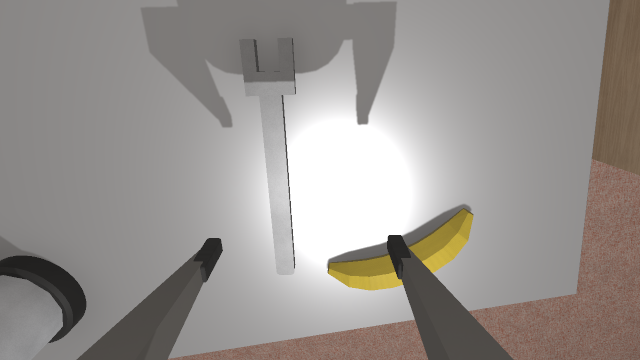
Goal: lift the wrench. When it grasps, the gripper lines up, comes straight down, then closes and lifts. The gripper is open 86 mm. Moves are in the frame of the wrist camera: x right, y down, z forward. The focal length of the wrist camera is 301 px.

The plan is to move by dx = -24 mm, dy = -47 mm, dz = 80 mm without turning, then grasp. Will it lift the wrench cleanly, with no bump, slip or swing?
Yes

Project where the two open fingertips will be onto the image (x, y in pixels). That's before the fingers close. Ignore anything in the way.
[224, 162] and [333, 160]

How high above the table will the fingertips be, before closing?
6 mm
